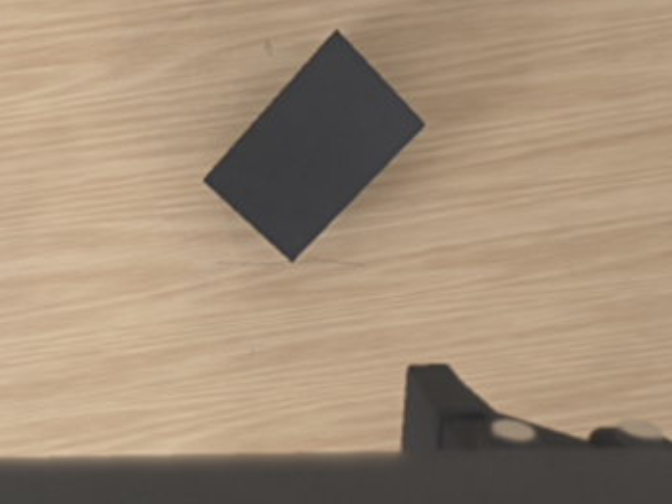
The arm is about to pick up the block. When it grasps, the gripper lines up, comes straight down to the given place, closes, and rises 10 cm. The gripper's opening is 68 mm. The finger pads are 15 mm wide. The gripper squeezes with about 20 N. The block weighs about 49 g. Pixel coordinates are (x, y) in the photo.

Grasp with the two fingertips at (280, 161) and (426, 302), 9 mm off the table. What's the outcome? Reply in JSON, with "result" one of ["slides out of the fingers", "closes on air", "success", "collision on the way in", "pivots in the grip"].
{"result": "collision on the way in"}
